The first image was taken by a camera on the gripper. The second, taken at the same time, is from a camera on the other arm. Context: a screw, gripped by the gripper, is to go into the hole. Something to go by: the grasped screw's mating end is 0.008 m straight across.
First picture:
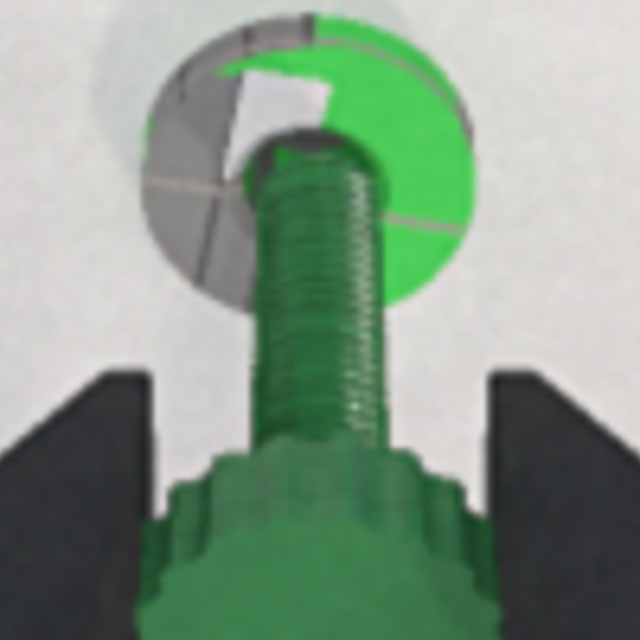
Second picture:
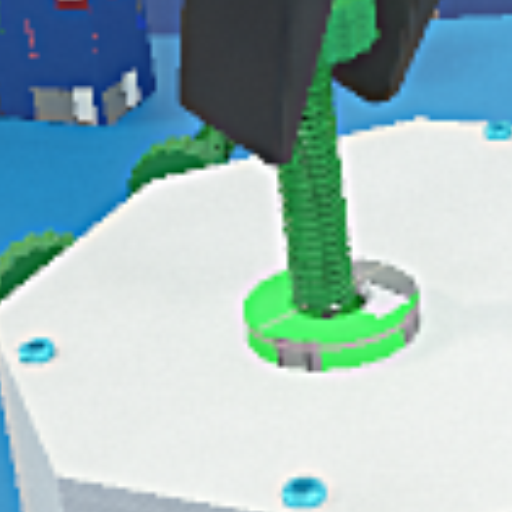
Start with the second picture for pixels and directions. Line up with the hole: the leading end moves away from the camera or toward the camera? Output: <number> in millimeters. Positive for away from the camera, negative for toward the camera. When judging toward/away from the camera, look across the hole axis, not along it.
0.2
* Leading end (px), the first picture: (319, 200)
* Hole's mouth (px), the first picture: (308, 192)
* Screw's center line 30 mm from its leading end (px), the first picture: (319, 527)
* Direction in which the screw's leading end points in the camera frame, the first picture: [0.00, -0.58, 0.81]
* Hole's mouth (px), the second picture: (330, 298)
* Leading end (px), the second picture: (323, 298)
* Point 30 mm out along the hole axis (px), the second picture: (304, 70)
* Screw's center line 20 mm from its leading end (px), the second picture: (306, 148)
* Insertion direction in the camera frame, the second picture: [0.10, 0.93, 0.34]
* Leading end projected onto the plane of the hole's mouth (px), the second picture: (324, 299)
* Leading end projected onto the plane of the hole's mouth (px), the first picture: (319, 198)
